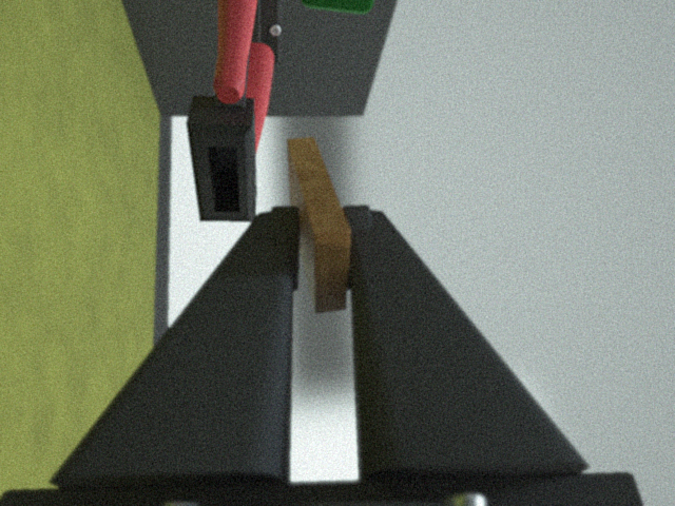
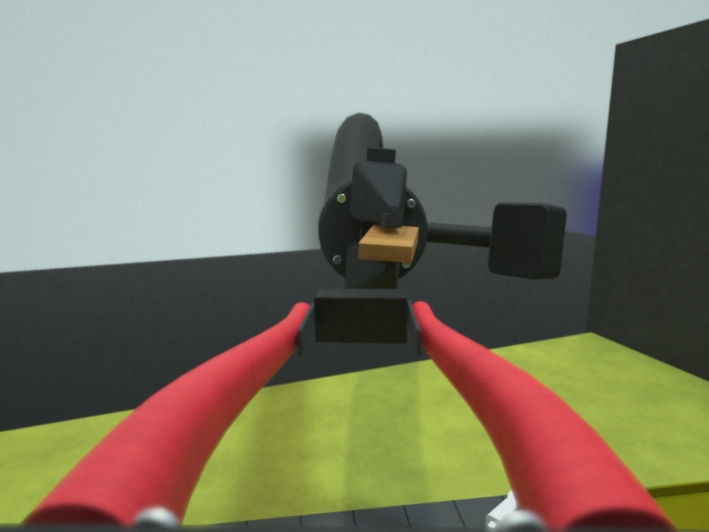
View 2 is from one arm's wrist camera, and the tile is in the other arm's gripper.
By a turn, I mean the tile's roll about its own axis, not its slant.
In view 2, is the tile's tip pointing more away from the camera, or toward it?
Toward
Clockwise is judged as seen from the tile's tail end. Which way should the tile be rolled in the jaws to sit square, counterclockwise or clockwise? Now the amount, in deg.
Counterclockwise, 1°
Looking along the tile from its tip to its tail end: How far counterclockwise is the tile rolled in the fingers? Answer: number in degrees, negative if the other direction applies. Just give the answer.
+1
